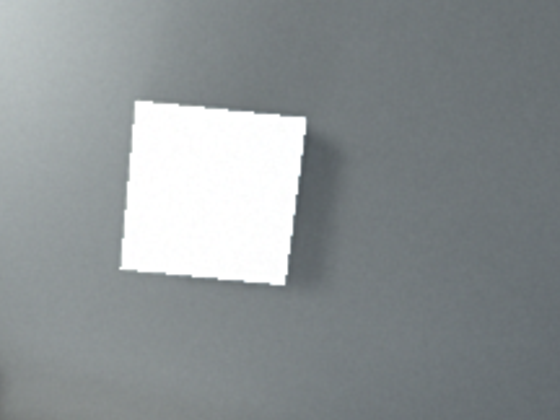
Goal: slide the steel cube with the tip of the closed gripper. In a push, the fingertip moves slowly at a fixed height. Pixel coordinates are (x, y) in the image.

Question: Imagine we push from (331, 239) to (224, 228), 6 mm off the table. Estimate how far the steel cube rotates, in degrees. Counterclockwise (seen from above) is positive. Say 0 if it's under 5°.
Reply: -22
